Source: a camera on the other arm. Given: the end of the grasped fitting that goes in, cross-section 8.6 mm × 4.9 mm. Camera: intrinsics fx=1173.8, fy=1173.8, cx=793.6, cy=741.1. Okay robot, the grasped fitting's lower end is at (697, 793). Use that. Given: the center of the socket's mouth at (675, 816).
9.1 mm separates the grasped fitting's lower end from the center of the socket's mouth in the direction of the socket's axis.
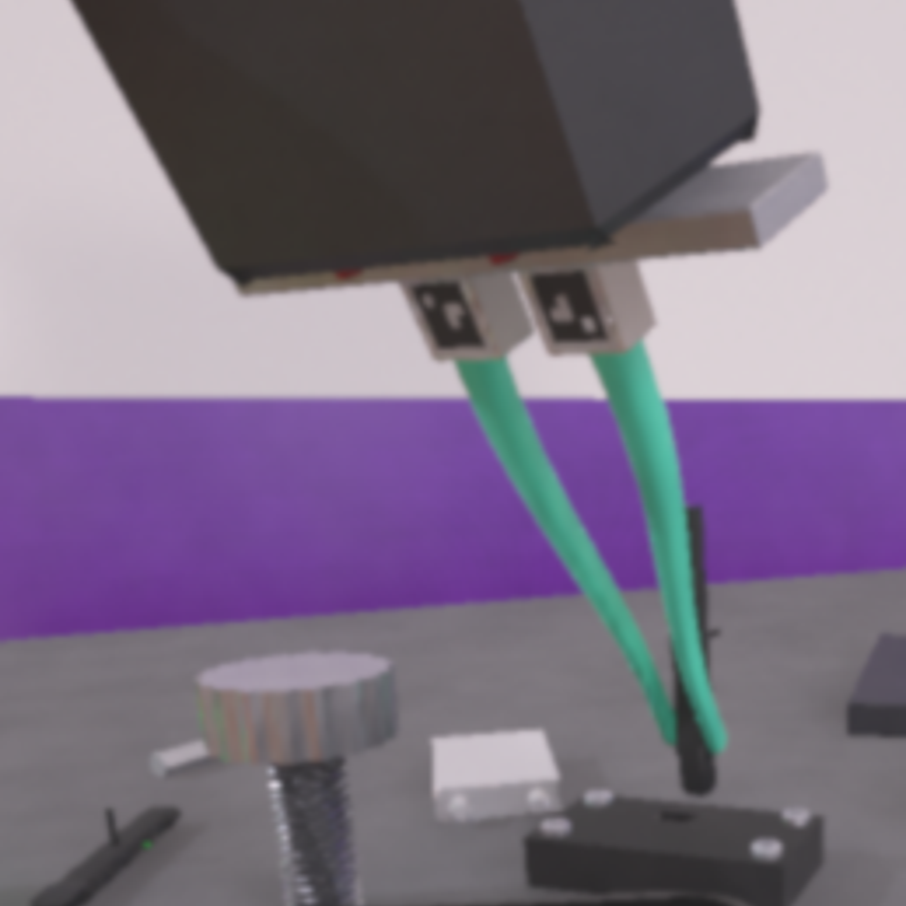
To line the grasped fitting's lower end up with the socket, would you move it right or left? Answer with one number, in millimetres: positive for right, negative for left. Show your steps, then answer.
Lower end at (697, 793), socket at (675, 816)
Gap along the axis ≈ 9.1 mm
Pushed straight in, it lands at (698, 830)
Its miss has a component of 22.2 px right
Scale that way ≈ 4.21 px/mm
Offset = 22.2 / 4.21 = 5.3 mm
Answer: -5.3
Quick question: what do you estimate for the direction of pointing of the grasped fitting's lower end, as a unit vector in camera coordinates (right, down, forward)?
[0.02, 0.96, 0.27]
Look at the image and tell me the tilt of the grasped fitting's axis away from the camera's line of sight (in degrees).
72
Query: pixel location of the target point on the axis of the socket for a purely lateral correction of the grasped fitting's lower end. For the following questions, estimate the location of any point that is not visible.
(674, 780)
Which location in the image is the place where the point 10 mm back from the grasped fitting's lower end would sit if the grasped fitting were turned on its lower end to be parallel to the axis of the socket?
(696, 752)
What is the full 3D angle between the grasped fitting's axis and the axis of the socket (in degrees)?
1
